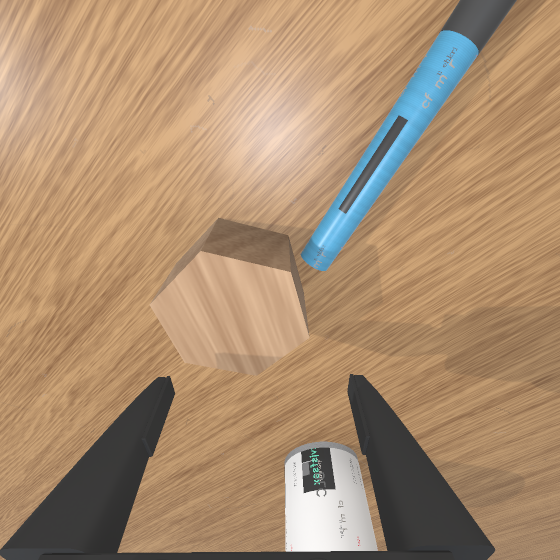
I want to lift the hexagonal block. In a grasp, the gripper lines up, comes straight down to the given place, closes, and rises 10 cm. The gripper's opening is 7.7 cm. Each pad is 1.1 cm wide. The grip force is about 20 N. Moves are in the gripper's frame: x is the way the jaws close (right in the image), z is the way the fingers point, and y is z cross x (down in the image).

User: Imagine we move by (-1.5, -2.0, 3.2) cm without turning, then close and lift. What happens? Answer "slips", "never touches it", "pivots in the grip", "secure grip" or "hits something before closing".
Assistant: secure grip

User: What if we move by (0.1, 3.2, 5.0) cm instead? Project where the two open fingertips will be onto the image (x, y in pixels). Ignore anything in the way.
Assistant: (208, 353) and (328, 352)

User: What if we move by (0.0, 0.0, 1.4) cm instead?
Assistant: (182, 360) and (342, 358)
